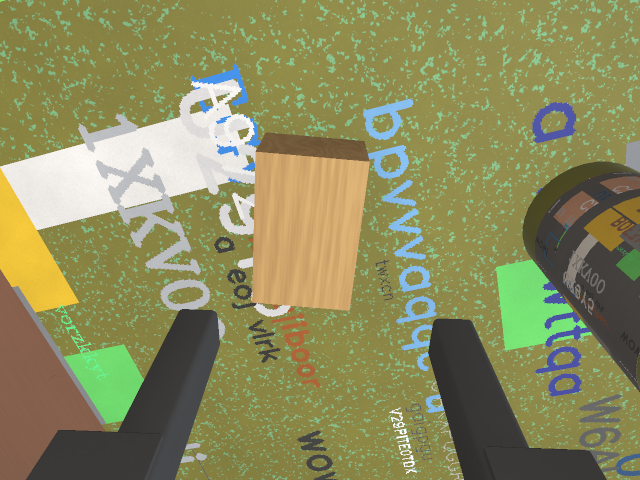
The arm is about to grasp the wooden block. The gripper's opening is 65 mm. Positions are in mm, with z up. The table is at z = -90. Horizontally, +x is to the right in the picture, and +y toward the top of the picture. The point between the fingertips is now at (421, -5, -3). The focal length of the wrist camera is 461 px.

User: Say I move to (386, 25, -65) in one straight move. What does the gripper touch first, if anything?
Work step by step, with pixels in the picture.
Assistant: Path of the gripper's tip: (324, 333) to (240, 174)
Height above the table: 87 mm to 25 mm
After 70 mm, a finger hits the wooden block at (332, 206).
Answer: The wooden block

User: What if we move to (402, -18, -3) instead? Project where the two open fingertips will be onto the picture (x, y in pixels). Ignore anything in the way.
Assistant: (164, 359) and (367, 367)

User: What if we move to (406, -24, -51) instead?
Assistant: (213, 293) and (368, 299)

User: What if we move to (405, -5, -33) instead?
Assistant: (194, 277) and (371, 283)

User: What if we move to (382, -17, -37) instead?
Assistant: (143, 298) and (310, 304)

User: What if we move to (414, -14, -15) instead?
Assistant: (211, 327) and (402, 334)

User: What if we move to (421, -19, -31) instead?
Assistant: (238, 312) and (412, 318)

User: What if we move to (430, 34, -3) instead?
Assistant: (237, 212) and (479, 220)
